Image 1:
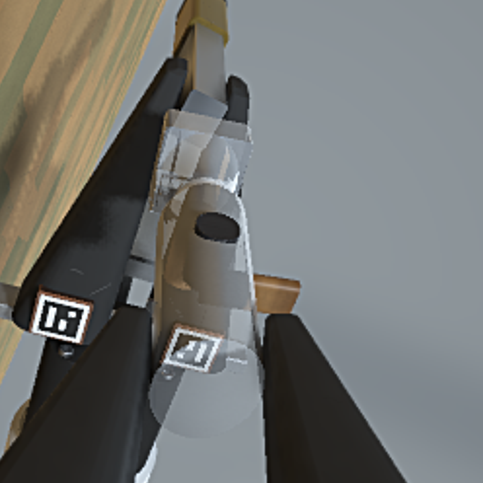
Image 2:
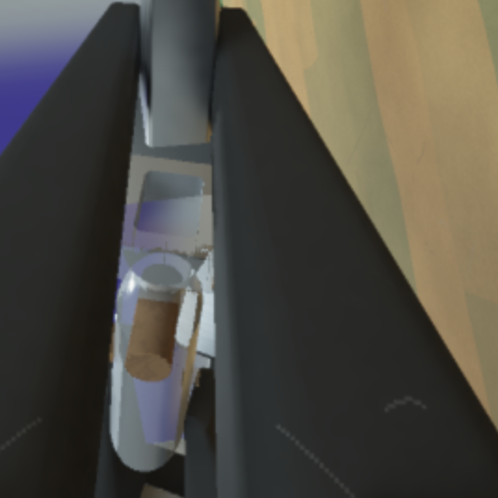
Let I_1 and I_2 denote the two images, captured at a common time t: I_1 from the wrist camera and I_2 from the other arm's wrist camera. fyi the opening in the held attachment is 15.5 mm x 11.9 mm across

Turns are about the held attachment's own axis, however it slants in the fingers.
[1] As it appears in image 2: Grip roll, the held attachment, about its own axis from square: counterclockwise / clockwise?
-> Counterclockwise
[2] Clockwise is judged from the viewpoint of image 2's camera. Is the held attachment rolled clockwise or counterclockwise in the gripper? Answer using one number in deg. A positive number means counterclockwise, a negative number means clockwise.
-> 12
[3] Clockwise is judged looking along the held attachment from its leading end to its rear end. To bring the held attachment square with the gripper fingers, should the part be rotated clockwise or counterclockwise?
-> Clockwise
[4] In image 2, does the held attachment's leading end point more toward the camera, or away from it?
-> Toward
